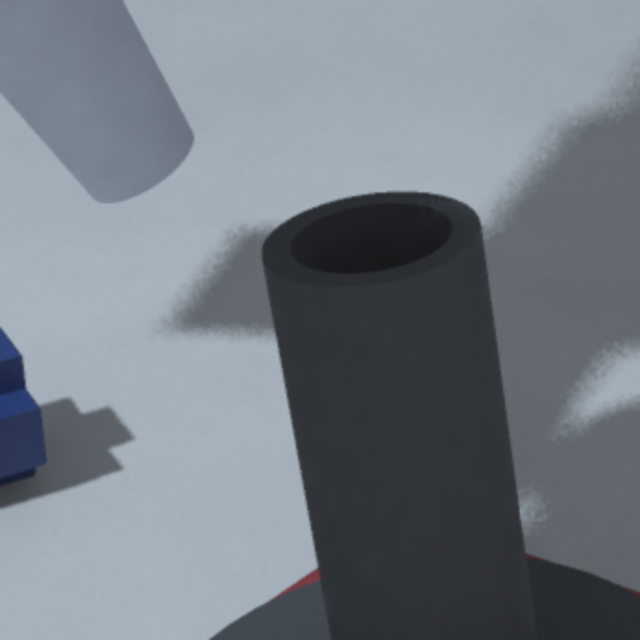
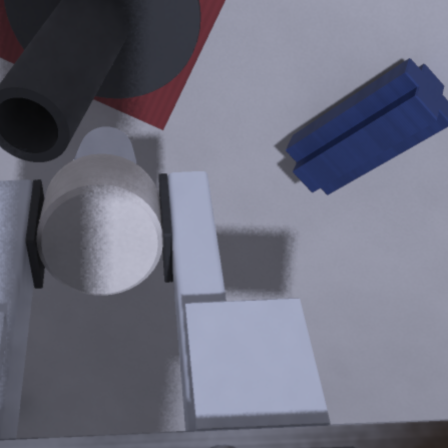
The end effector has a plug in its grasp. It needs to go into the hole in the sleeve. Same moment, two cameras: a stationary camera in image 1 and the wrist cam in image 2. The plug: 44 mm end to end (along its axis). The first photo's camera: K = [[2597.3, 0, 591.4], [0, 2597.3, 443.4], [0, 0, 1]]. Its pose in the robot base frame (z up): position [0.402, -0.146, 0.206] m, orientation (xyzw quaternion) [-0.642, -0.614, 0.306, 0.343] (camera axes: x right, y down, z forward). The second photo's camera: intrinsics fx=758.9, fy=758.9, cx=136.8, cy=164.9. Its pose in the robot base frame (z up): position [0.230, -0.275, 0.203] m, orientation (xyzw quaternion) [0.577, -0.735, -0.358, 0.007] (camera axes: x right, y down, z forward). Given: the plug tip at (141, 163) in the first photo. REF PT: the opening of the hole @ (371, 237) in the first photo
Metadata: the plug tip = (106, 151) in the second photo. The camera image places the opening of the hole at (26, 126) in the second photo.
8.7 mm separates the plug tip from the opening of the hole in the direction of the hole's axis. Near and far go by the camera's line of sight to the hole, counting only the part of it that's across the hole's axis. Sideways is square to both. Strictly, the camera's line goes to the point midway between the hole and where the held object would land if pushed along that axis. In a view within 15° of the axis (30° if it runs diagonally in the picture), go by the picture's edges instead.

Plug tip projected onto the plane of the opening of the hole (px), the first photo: (156, 237)
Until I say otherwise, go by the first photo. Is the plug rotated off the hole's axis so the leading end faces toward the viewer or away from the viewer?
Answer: Away
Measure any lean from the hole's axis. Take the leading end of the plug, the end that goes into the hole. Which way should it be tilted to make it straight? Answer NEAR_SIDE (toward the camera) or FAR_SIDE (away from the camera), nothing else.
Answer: NEAR_SIDE
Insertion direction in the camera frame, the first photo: [0.10, 0.87, 0.49]
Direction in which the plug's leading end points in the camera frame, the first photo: [0.42, 0.69, 0.58]
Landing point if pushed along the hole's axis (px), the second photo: (116, 130)
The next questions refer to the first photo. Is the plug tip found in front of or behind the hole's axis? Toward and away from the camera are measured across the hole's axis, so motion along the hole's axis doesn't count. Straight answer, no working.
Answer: Behind
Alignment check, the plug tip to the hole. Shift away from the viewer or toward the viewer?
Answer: Toward
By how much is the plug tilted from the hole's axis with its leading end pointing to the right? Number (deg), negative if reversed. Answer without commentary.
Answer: 21
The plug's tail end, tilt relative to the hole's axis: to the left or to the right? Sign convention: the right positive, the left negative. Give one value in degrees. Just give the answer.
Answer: -21
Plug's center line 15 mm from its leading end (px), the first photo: (64, 52)
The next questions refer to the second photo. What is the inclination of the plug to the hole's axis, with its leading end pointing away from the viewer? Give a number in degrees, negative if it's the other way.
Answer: 21
